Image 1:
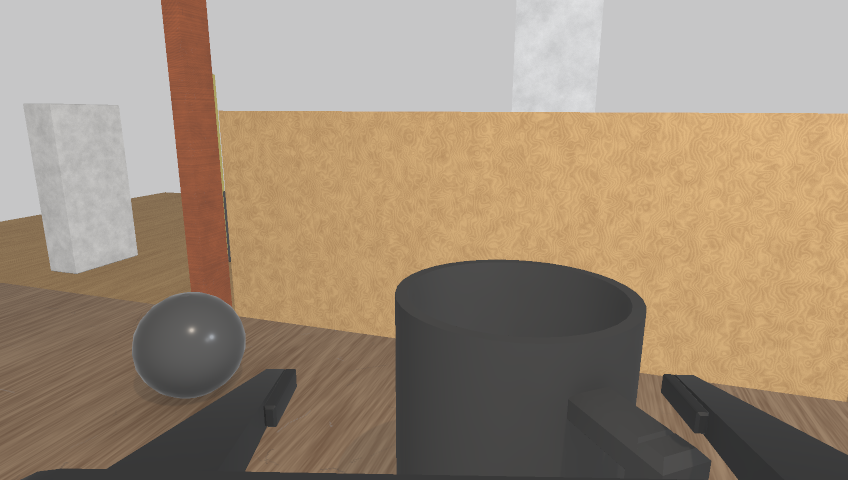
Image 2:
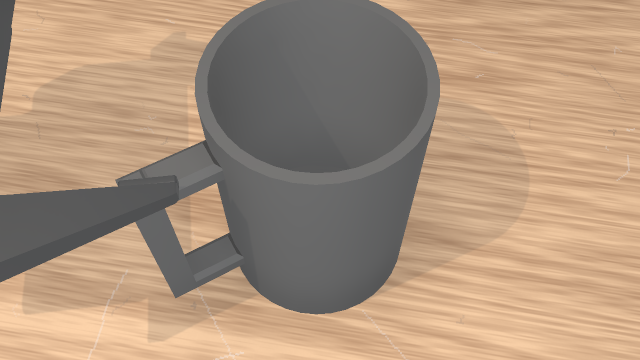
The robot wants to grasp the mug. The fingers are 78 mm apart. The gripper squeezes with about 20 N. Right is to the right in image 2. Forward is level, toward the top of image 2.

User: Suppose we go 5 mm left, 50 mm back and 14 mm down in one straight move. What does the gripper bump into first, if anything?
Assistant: Nothing
